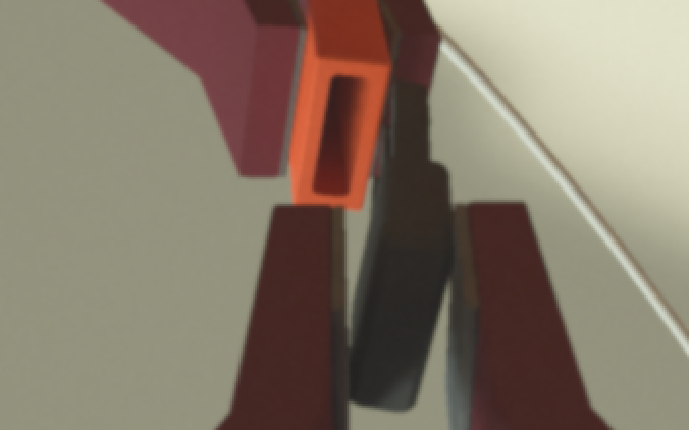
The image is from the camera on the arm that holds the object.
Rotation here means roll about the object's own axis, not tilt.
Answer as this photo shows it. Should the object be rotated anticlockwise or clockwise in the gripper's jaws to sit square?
anticlockwise
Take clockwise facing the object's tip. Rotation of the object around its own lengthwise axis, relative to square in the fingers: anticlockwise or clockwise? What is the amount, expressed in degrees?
anticlockwise, 11 degrees
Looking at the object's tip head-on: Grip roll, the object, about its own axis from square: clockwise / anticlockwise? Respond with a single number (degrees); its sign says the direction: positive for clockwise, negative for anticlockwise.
-11
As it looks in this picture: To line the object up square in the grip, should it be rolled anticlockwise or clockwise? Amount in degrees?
anticlockwise, 11 degrees
